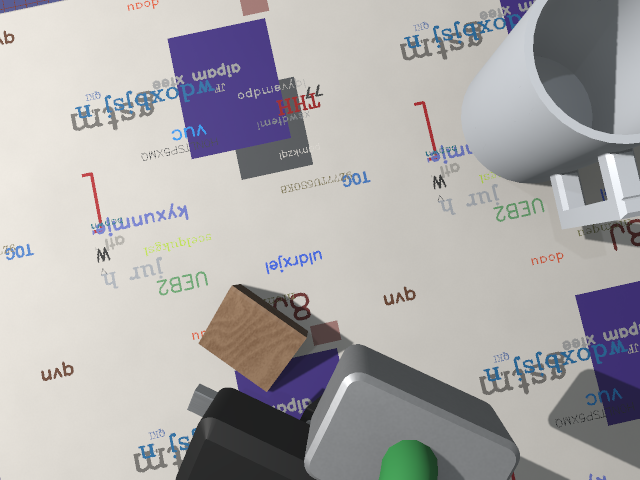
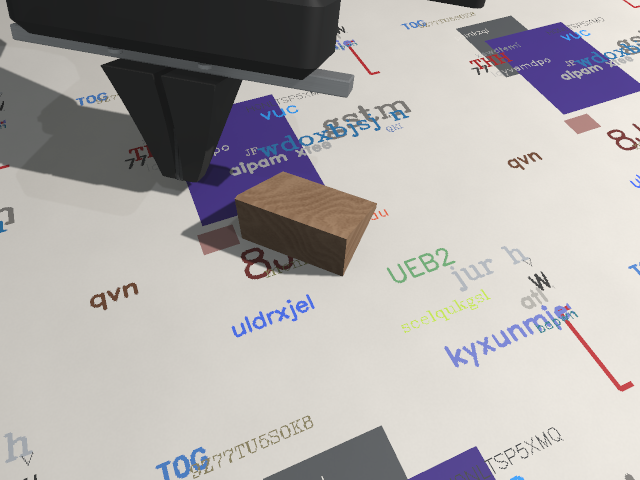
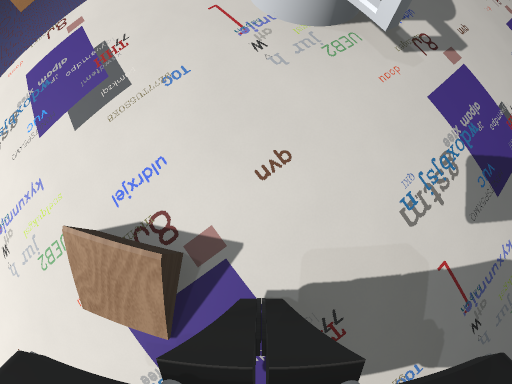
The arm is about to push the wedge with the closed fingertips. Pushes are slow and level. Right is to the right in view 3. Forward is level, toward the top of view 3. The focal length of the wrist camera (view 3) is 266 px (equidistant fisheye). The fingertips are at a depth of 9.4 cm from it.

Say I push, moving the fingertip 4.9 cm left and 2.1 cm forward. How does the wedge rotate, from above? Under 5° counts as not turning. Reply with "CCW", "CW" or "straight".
CCW

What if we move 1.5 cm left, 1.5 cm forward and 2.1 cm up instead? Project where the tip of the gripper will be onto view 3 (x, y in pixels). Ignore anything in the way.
(210, 272)

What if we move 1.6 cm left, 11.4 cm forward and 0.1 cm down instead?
(226, 52)

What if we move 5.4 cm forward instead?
(261, 166)

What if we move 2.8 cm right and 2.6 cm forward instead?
(334, 238)

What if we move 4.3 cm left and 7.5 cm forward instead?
(163, 123)
